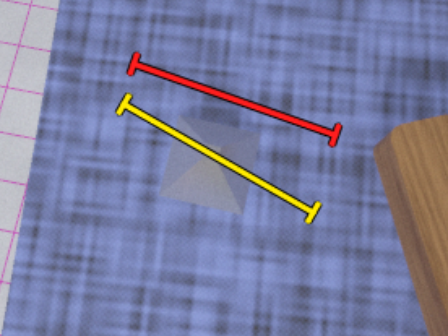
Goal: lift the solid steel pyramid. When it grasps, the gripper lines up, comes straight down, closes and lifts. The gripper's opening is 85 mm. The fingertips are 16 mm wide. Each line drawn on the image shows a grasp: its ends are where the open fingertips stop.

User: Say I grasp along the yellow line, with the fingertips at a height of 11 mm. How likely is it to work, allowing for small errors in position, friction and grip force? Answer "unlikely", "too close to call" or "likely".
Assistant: unlikely
